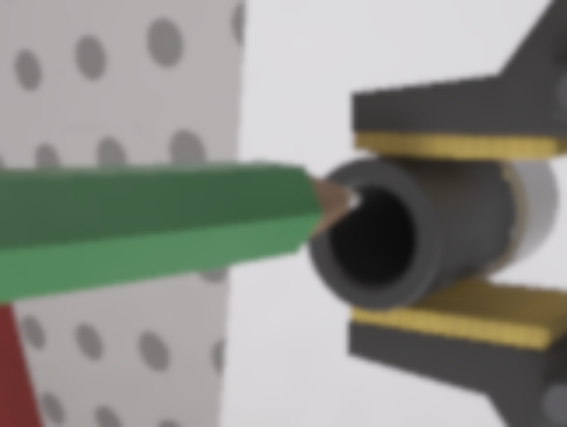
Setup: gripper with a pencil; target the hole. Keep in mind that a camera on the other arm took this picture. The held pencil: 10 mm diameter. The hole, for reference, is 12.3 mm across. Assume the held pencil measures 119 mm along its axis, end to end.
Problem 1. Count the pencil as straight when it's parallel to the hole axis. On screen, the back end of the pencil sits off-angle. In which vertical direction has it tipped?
Up
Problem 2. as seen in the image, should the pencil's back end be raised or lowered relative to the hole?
it should be lowered.
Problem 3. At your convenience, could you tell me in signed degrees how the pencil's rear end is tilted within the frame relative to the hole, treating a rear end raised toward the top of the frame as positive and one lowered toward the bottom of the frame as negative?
+3°
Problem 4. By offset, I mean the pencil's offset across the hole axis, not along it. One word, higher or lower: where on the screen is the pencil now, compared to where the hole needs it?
higher
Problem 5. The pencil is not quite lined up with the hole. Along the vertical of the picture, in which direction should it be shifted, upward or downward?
Downward
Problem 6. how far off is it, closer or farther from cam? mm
closer, 4.1 mm
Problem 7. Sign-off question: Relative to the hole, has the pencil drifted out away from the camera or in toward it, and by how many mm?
In toward the camera, 4.1 mm
